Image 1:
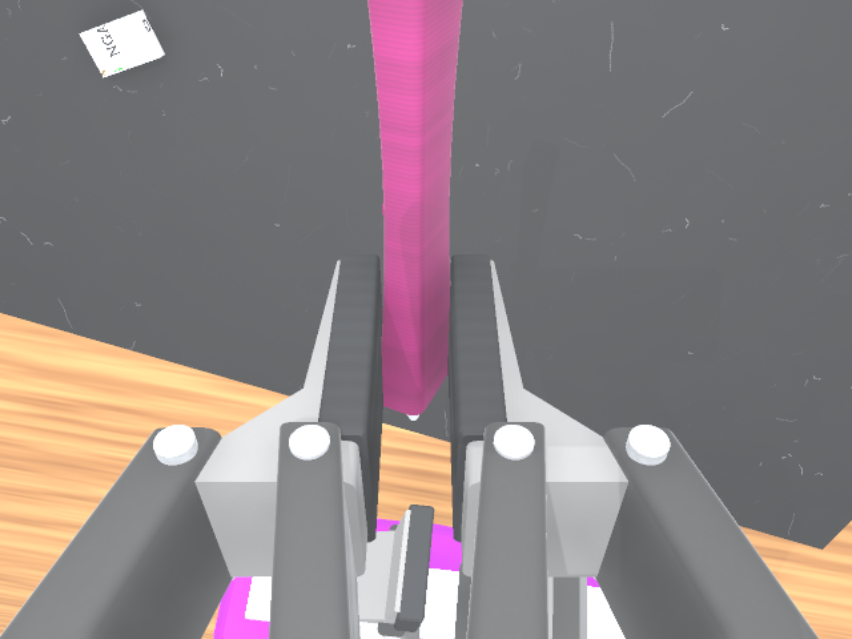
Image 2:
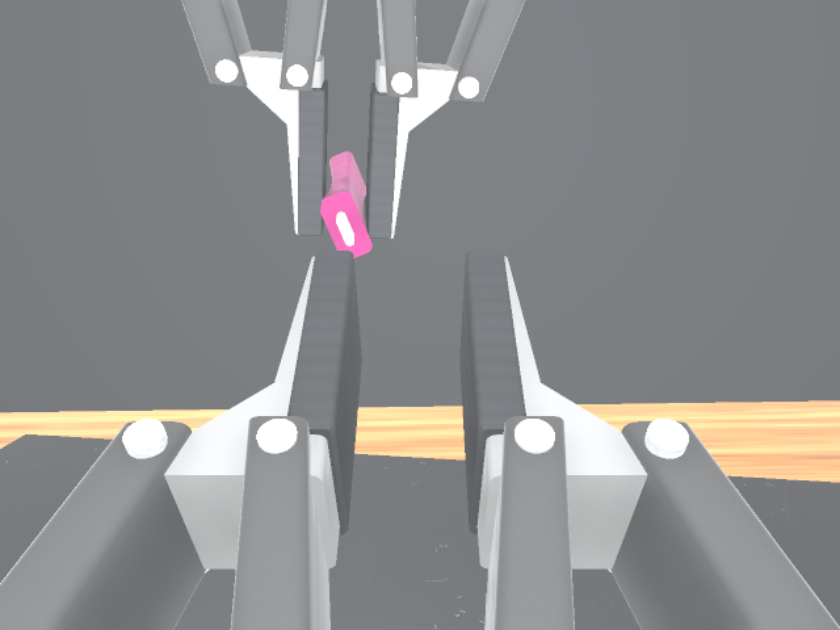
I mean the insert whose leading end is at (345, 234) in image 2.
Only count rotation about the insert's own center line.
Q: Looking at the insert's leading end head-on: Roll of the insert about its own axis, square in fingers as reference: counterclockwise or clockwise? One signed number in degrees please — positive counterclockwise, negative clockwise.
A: 25

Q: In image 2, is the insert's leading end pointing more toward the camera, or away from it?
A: toward

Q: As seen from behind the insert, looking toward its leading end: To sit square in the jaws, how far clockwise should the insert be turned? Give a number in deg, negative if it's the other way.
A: -25
